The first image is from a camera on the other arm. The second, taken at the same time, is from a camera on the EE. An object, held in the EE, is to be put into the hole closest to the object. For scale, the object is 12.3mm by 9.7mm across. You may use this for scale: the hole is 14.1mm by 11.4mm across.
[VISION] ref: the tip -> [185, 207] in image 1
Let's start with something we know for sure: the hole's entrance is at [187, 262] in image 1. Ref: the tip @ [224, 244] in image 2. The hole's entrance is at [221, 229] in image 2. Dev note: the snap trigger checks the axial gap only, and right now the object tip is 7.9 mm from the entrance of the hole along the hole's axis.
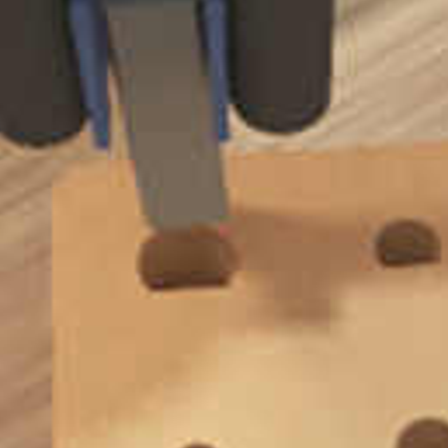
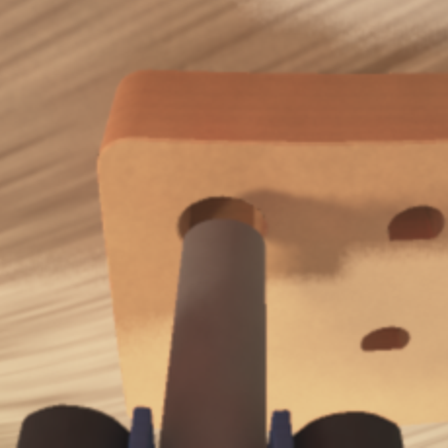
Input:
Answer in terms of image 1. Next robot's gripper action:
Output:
Move the object 0.7 mm left and 4.3 mm toward the camera. Then push it straight in.
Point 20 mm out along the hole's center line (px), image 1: [177, 188]
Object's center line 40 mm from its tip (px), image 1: [157, 36]
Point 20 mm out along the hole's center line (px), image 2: [218, 324]
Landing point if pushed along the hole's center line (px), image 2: [225, 210]
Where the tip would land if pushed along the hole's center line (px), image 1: [188, 235]
